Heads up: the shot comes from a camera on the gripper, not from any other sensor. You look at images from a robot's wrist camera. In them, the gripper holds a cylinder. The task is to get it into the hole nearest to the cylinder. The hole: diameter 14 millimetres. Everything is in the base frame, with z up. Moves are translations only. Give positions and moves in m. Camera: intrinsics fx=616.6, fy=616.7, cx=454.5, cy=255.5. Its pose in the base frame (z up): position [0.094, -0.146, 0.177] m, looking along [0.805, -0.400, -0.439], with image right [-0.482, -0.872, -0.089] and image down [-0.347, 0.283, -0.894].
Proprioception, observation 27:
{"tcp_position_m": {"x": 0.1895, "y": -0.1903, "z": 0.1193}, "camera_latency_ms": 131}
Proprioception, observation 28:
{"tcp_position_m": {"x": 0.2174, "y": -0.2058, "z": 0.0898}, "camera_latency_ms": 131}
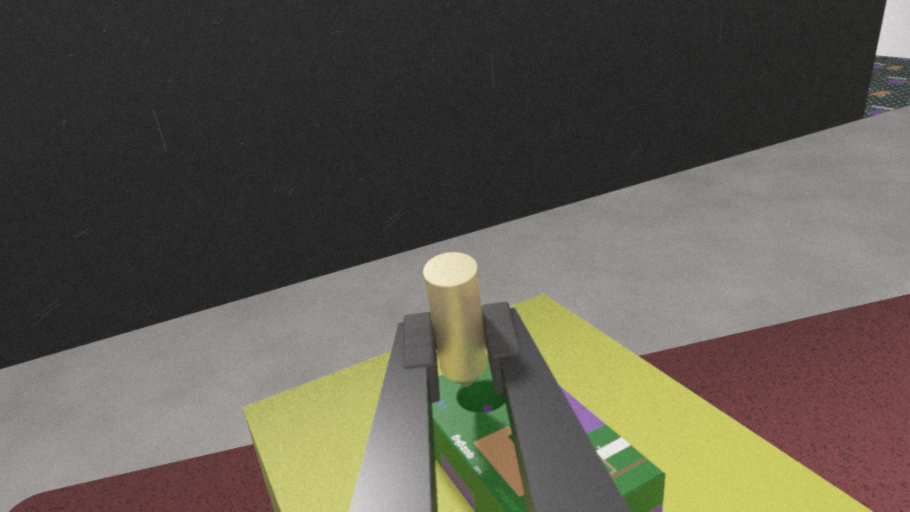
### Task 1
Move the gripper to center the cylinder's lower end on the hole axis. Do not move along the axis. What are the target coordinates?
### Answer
{"x": 0.2159, "y": -0.2096, "z": 0.0898}

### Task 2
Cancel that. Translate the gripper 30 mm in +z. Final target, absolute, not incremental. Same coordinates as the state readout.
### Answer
{"x": 0.2174, "y": -0.2058, "z": 0.1198}

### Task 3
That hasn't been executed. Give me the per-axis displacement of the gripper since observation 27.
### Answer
{"x": 0.0279, "y": -0.0155, "z": -0.0295}

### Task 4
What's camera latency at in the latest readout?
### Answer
131 ms
